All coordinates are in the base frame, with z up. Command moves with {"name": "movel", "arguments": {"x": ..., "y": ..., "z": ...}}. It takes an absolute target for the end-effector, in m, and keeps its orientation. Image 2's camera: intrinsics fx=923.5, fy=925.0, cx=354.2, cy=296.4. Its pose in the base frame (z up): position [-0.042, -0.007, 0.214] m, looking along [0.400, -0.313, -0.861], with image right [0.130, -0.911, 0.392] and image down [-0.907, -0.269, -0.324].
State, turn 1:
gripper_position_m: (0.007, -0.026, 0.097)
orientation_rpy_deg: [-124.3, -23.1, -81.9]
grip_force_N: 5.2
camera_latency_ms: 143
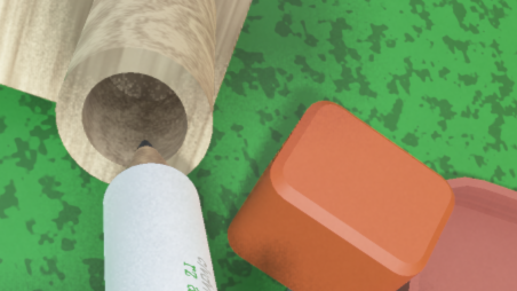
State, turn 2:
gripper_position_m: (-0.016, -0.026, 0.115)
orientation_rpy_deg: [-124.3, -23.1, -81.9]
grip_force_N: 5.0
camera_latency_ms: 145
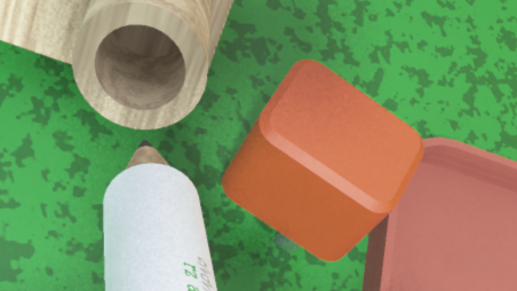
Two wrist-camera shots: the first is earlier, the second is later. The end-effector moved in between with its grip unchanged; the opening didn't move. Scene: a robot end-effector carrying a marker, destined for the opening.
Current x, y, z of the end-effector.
(-0.016, -0.026, 0.115)
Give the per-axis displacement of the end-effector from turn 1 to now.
(-0.023, 0.000, 0.018)
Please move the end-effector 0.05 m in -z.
{"name": "movel", "arguments": {"x": -0.016, "y": -0.026, "z": 0.065}}
